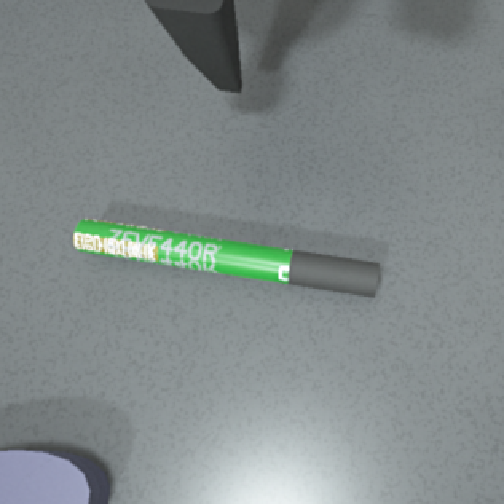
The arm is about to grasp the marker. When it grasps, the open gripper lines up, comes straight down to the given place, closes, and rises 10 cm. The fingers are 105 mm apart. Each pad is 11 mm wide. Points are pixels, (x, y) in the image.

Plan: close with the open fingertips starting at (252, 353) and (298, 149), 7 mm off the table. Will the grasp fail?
No.
